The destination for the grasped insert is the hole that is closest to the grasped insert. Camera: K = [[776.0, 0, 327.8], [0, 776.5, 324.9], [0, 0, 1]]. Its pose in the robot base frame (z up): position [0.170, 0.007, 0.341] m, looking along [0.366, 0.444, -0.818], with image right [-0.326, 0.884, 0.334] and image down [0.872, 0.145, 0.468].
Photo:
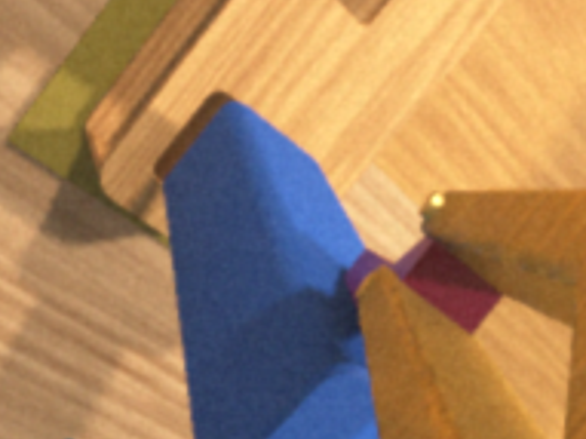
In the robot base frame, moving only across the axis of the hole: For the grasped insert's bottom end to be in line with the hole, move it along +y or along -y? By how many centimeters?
+y, 0.37 cm
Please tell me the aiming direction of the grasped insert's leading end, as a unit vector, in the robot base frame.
[-0.10, 0.09, -0.99]
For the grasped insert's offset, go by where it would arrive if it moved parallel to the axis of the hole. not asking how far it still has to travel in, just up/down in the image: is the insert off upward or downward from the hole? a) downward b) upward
b
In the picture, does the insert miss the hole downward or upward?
It misses upward in the picture.
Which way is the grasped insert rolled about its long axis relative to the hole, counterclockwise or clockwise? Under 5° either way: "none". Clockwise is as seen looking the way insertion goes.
none
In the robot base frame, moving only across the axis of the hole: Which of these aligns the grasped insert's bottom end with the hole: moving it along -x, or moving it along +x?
+x
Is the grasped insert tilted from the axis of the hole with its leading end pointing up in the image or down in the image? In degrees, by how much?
Up, 4°
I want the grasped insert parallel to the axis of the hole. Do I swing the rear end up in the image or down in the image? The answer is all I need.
Up
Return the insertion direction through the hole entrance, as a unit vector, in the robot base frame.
[0.00, 0.00, -1.00]
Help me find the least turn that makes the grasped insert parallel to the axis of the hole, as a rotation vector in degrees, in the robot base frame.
[-5, -6, 0]
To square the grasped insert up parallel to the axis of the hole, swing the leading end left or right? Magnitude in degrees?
Left, 7°
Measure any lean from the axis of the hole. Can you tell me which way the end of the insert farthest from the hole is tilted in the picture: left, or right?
Left
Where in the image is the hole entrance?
[224, 162]
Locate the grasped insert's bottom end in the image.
[242, 178]
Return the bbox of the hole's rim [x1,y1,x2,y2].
[145, 82, 298, 234]
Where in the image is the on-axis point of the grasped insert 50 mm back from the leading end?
[266, 250]
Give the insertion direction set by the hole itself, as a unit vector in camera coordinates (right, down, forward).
[-0.33, -0.47, 0.82]
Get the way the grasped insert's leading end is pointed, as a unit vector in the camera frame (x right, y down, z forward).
[-0.22, -0.54, 0.81]
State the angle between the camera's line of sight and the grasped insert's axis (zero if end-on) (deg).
24°
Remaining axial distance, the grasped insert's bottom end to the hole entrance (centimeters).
Can't tell exactly from this far: probably 2.40 to 5.40 cm. A closer look would help.
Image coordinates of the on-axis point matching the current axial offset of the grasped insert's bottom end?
[248, 194]
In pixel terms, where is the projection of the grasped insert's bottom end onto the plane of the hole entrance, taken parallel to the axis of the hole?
[218, 147]
